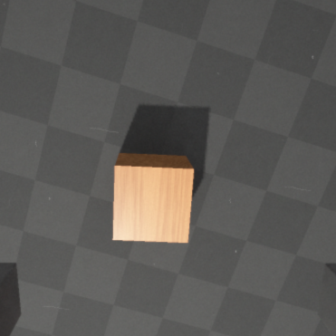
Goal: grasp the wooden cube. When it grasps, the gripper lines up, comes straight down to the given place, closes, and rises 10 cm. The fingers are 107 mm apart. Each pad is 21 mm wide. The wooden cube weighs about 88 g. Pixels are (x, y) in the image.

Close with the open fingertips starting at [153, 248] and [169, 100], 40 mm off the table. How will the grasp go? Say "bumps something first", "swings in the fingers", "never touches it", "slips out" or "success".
success
